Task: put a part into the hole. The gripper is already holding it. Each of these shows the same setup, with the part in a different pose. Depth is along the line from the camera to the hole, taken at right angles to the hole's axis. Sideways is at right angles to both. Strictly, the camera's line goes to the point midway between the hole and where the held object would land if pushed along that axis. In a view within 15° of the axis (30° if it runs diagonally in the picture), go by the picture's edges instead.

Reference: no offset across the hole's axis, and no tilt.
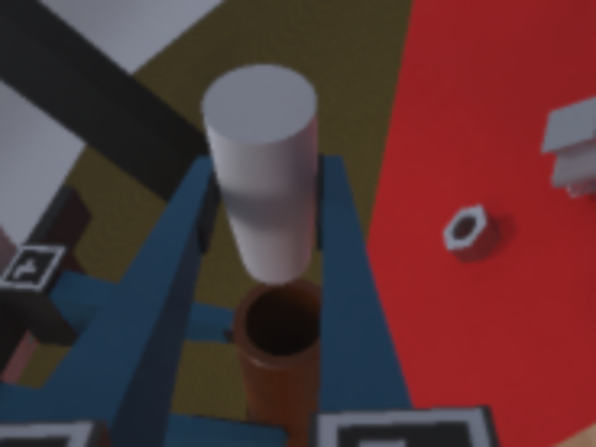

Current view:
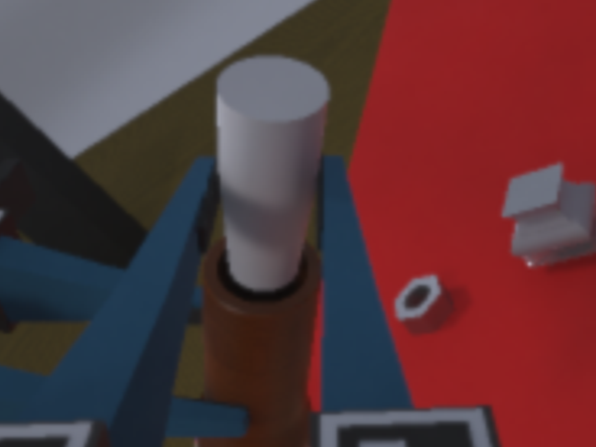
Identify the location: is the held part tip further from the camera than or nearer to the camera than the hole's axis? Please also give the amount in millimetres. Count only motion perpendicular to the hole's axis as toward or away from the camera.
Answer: Further, 0.2 mm
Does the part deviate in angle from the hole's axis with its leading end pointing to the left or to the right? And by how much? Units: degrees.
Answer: 0°
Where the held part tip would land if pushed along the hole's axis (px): [264, 266]

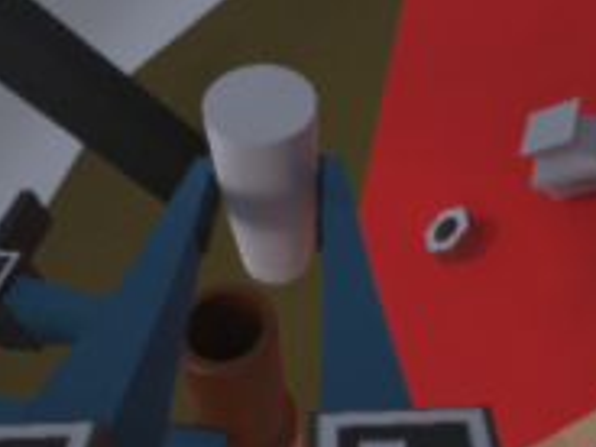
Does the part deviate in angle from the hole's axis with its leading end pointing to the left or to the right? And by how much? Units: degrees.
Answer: 0°
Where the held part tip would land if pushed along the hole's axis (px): [285, 325]

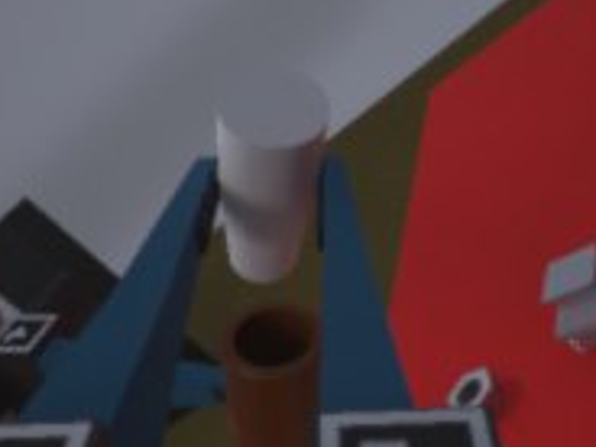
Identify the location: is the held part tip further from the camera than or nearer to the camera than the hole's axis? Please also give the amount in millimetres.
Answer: Nearer, 4.5 mm
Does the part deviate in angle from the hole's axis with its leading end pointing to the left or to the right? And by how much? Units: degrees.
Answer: Left, 5°
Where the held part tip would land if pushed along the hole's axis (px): [271, 351]

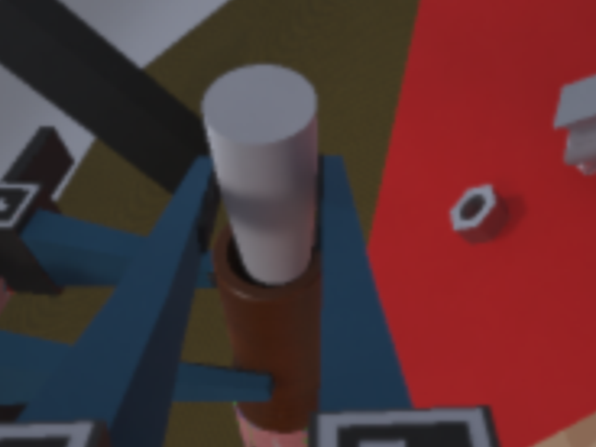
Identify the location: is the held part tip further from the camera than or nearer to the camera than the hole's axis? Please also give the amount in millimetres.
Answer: Nearer, 1.8 mm
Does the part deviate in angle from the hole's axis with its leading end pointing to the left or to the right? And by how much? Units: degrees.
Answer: 0°
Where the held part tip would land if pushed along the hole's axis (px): [277, 255]

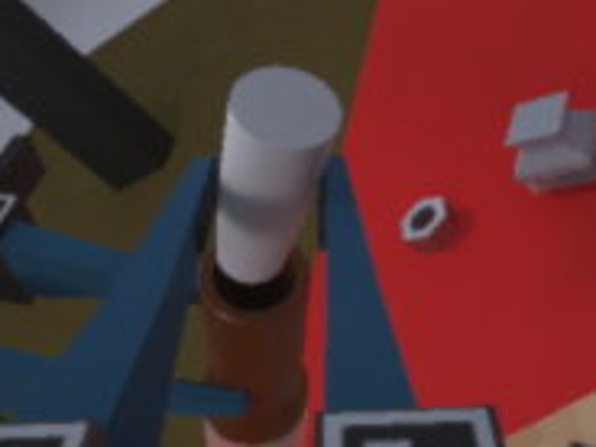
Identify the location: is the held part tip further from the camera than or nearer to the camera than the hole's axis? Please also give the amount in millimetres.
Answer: Nearer, 2.3 mm
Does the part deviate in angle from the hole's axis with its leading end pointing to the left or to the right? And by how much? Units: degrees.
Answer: Left, 8°
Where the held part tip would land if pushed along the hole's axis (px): [251, 283]

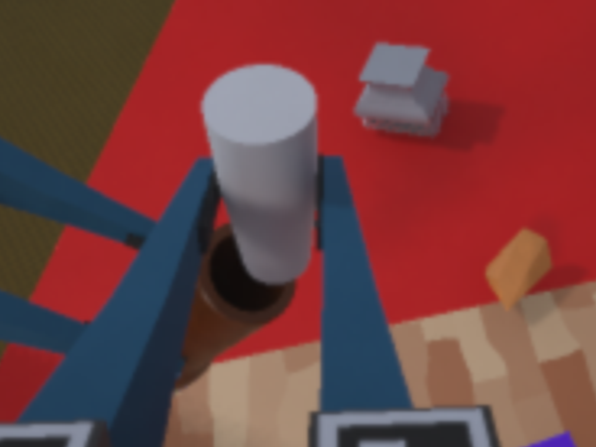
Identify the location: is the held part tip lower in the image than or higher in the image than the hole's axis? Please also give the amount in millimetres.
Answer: Lower, 1.7 mm
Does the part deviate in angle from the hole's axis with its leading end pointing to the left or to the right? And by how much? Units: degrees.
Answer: Right, 29°
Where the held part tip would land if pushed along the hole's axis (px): [248, 278]

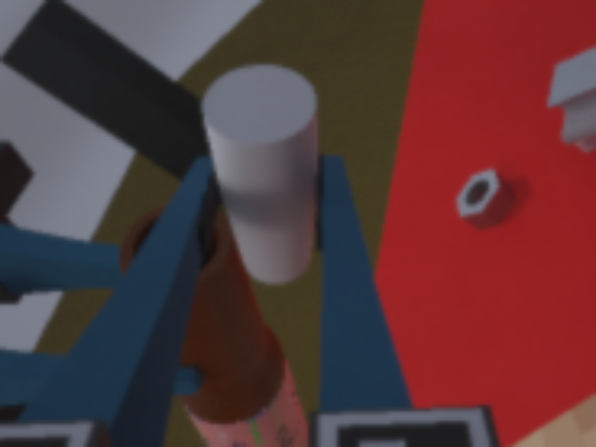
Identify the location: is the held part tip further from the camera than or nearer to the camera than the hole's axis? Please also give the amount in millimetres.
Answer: Nearer, 12.5 mm
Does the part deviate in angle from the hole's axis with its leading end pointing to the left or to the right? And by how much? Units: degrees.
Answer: Left, 5°
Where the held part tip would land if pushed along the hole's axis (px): [277, 257]
